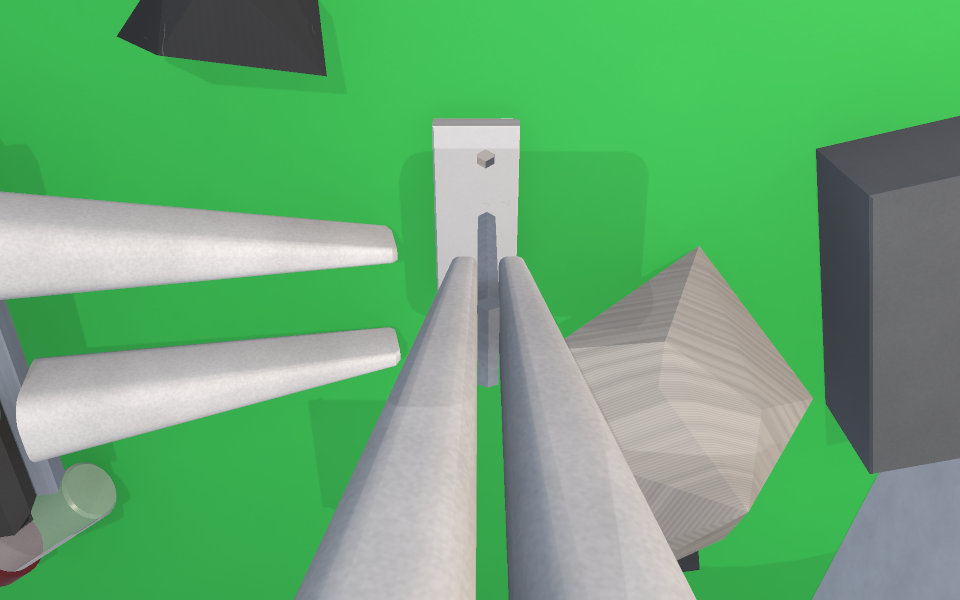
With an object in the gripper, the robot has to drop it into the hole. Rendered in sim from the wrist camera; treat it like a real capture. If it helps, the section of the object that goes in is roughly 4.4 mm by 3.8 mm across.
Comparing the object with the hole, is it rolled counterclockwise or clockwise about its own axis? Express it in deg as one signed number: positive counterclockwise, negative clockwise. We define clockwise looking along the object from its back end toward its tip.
0

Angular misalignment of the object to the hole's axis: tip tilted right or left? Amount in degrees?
0°

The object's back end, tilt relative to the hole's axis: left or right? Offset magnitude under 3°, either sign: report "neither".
neither

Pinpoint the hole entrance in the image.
(485,158)

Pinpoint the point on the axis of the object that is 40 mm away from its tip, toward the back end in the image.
(488,316)

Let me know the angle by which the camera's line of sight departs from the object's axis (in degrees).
24°

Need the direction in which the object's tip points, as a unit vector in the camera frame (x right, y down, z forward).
[0.00, -0.50, 0.87]

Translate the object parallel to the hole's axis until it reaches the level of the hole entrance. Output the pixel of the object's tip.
(485,158)

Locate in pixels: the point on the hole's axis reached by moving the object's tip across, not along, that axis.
(486,220)

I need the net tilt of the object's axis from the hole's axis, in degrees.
0°
